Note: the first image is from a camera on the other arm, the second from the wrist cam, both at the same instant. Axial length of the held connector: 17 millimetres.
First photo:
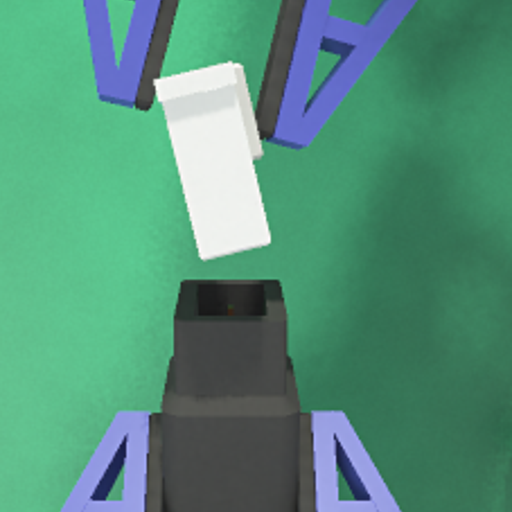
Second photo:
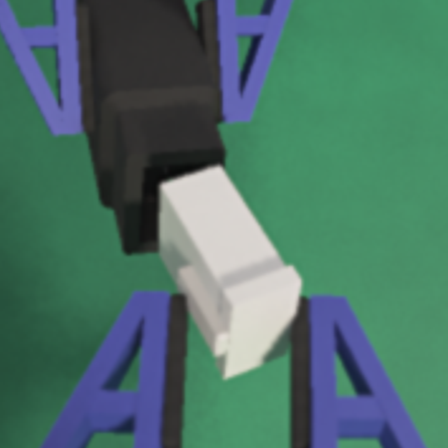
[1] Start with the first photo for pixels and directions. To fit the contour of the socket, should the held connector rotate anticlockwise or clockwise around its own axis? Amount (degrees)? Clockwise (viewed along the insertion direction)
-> Clockwise, 4 degrees
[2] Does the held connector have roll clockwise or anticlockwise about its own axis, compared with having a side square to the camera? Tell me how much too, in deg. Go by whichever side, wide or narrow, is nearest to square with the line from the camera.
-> Anticlockwise, 2 degrees
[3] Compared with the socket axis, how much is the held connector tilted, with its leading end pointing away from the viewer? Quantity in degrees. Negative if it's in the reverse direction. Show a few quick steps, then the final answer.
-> If it were straight, the held connector would be seen about 78° from end-on
It's seen about 82° from end-on
Its tail end leans 82 - 78 = 4° away from the viewer, so its leading end points toward the viewer
Answer: -4
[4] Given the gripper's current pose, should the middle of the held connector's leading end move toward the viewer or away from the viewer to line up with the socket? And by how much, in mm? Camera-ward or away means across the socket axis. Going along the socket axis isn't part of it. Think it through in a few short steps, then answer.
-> The first photo: leading end at (232, 244), socket at (230, 298)
The second photo: leading end at (187, 209), socket at (172, 203)
Let g be the gap along the axis, d the offset away from the first photo's camera, and s the offset to the right in the first photo
s ≈ 0.2 mm
In the first photo it looks 5.3 mm out along the axis: 0.96 g + 0.28 d = 5.3
In the second photo it looks 1.0 mm out along the axis: 0.71 g + 0.68 d - 0.18 s = 1.0
Solving: g = 7.3 mm, d = -6.1 mm
Answer: Away, 6.1 mm
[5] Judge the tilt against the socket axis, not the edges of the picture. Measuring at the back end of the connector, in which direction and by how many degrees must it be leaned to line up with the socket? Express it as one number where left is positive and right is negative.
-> -13°
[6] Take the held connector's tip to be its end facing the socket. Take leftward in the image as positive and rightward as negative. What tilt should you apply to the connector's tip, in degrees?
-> 13°
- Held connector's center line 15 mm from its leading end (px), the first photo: (196, 95)
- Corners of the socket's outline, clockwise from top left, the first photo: (197, 283), (263, 283), (267, 315), (193, 315)
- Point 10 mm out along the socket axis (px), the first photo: (230, 206)
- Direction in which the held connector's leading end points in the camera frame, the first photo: [0.23, 0.95, 0.20]
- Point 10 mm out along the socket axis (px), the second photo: (190, 266)
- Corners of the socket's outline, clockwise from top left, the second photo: (143, 167), (208, 161), (199, 237), (138, 243)
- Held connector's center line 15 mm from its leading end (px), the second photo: (251, 316)
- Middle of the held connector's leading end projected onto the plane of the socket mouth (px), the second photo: (174, 164)
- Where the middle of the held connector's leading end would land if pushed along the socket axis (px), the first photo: (232, 315)
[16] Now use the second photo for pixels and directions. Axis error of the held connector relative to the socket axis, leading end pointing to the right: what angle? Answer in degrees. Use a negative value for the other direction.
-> -12
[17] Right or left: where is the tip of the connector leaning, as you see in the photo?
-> left
